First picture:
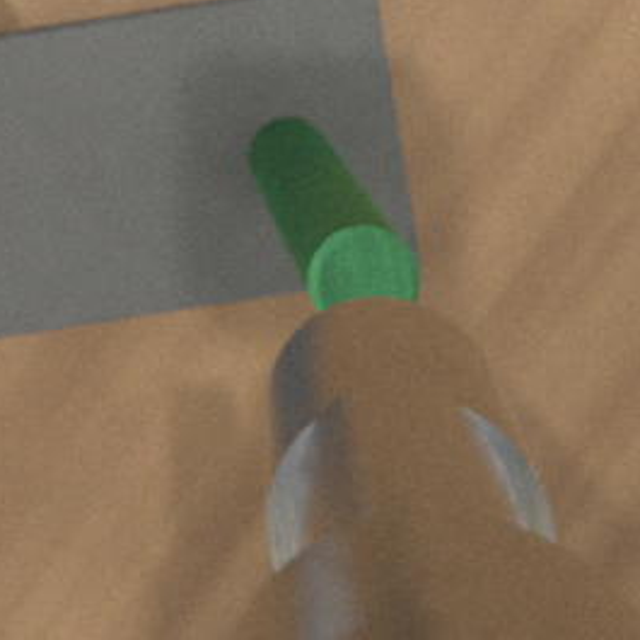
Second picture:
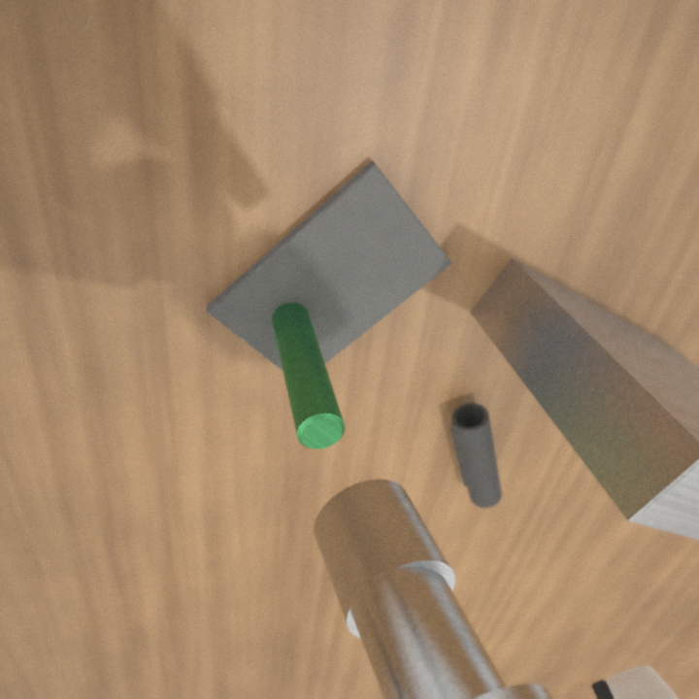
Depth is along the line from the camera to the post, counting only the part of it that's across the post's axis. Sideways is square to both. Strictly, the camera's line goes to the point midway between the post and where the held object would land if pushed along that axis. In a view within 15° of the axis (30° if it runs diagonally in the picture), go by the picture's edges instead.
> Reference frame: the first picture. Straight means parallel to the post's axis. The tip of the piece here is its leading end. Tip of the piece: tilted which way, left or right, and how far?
7° to the right
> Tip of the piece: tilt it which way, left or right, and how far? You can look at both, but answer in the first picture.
7° to the left
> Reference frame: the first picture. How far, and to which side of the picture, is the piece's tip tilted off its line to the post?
7° to the right
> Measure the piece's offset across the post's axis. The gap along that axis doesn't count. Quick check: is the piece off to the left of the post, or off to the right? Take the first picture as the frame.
It's off to the left.
